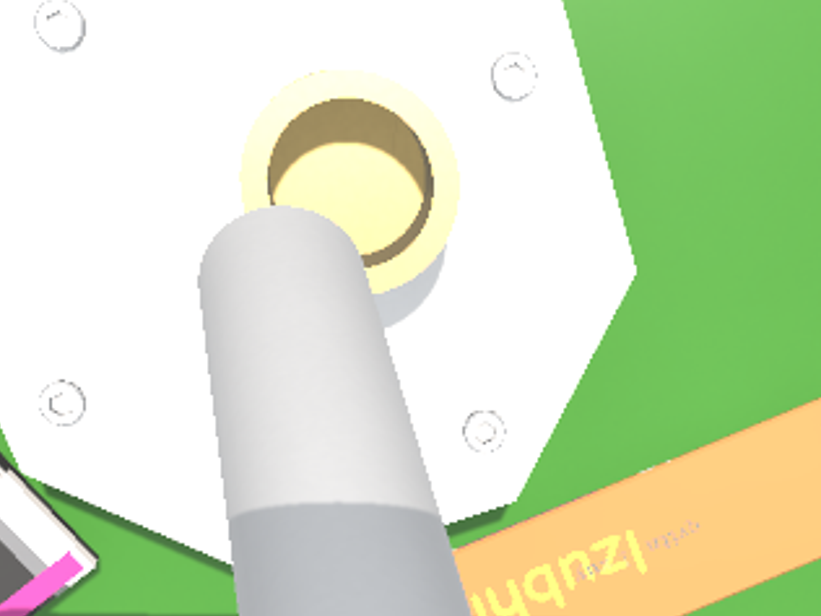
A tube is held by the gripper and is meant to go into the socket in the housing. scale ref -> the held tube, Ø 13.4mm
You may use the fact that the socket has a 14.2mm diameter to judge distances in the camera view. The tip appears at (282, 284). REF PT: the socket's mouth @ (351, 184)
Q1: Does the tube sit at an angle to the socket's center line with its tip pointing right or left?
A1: left

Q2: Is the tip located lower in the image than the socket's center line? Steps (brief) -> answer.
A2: Tip at (282, 284), socket at (351, 184)
Gap along the axis ≈ 10.6 mm
Pushed straight in, it lands at (284, 267)
Its miss has a component of 82.0 px down in the image
Scale that way ≈ 11.91 px/mm
Offset = 82.0 / 11.91 = 6.9 mm
So: yes

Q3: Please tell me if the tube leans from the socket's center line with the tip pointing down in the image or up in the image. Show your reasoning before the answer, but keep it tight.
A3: Tip at (282, 284)
30 mm back along its center line: (327, 488)
If it were straight, that would be at (277, 347)
The difference has a component of 148.9 px down in the image
At about 15.32 px/mm, that's 148.9 / 15.32 = 9.7 mm
Its tail end leans asin(9.7 / 30) = 19° that way, so its tip points up in the image
So: up
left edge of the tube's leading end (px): (198, 289)
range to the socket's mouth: 14.1 cm
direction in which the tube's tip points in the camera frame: [-0.25, -0.62, 0.75]
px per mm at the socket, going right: 11.7
